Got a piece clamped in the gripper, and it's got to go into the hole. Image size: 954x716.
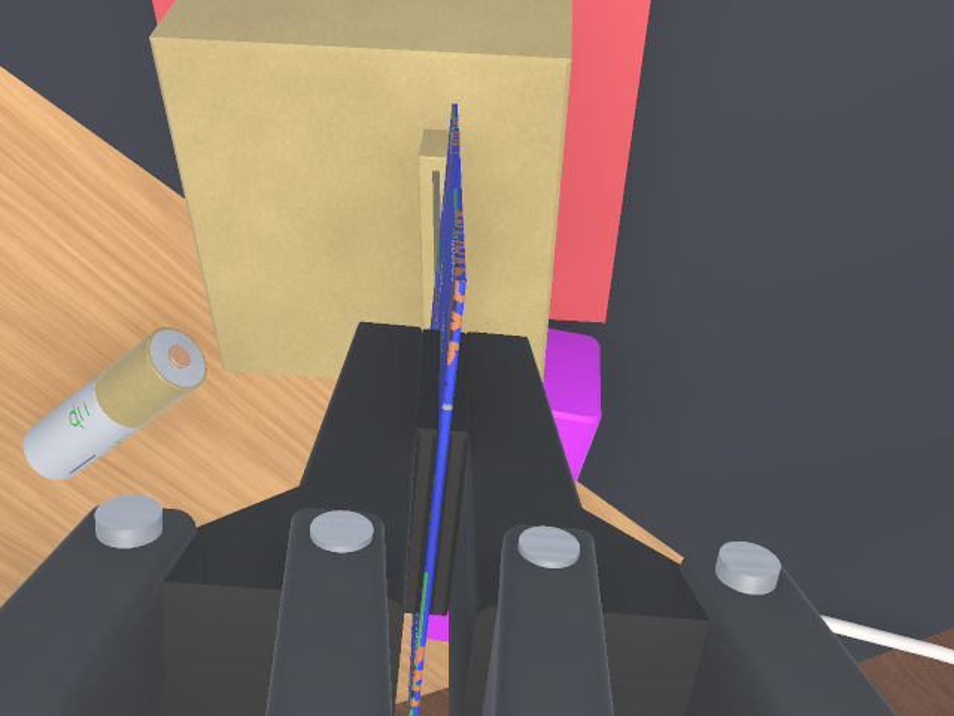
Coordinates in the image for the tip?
(439, 258)
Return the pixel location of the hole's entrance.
(437, 287)
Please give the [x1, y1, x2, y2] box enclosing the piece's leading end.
[424, 111, 456, 389]
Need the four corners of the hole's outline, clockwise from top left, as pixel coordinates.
(432, 175), (439, 175), (442, 381), (435, 380)
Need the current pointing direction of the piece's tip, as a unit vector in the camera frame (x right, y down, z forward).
[-0.03, -0.41, 0.91]
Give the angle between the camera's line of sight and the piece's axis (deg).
18.6
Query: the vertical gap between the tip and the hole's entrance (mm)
15.3
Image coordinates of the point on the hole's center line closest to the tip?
(429, 338)
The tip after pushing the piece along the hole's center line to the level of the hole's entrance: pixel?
(447, 209)
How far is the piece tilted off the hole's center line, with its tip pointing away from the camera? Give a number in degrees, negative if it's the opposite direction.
19.5
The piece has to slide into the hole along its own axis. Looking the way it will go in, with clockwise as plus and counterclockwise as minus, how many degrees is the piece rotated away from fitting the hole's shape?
+4.8°
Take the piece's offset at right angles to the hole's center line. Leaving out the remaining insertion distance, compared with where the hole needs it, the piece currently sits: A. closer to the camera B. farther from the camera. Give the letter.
A
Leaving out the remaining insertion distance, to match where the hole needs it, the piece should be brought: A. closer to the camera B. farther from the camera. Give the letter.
B
